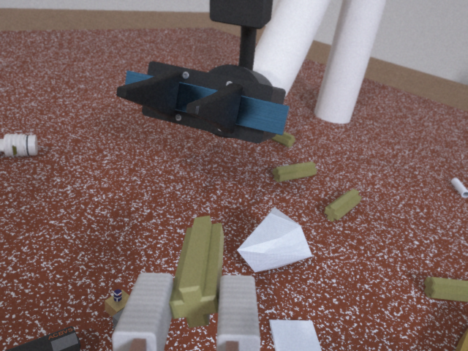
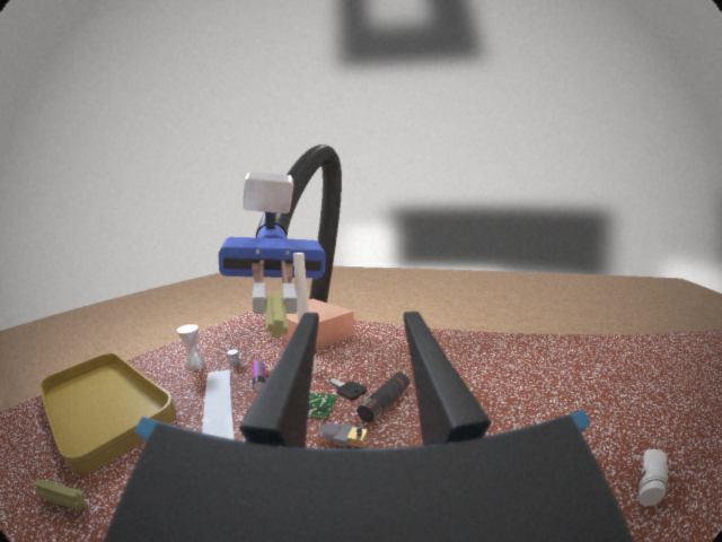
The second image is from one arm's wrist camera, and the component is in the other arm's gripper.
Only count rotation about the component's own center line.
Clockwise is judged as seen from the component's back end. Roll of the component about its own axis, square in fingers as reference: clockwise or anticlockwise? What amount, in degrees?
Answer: Anticlockwise, 12 degrees

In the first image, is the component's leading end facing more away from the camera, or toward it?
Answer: Away

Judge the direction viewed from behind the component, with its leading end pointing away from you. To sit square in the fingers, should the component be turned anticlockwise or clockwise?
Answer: Clockwise

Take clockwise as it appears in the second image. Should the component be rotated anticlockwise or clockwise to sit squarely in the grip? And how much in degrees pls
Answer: Anticlockwise, 12 degrees

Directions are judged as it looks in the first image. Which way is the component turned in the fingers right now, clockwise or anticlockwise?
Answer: Anticlockwise
